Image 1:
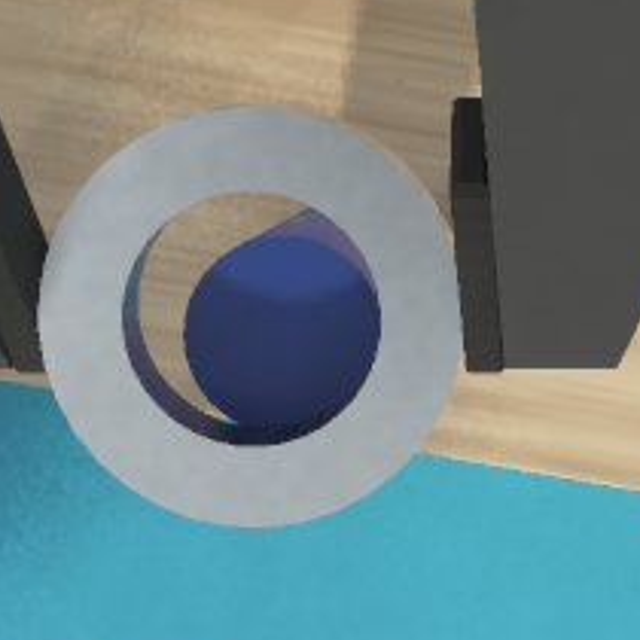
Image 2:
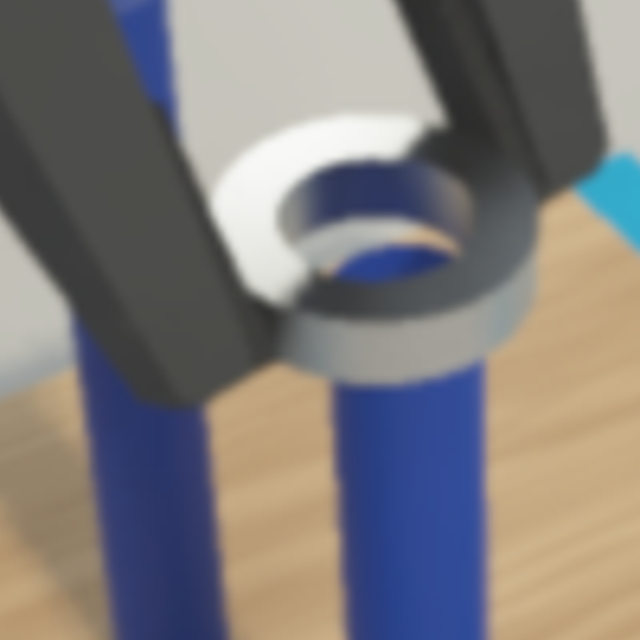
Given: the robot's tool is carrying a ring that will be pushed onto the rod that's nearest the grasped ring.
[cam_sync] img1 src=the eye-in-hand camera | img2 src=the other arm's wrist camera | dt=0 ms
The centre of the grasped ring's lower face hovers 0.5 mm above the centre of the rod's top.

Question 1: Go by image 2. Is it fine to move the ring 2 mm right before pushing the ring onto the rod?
No. Swing the ring's back end 2° left, pivoting on its leading end. Then make that move, and slide it straight on.
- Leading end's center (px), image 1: [262, 305]
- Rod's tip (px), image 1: [283, 335]
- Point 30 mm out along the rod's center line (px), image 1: [173, 441]
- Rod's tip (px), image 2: [403, 292]
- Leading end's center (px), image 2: [375, 280]
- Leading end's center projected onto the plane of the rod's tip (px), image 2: [375, 288]
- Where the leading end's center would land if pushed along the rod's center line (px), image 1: [263, 304]
